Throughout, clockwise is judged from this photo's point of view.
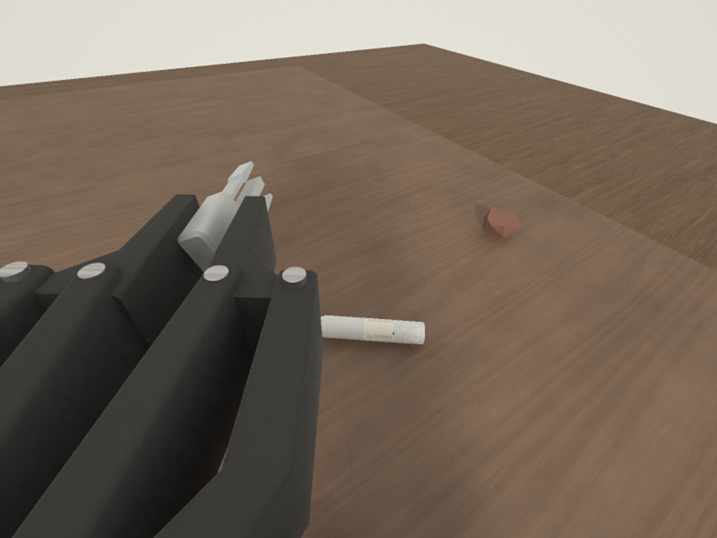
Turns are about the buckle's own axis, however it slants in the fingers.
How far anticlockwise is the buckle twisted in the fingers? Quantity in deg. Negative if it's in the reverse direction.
21
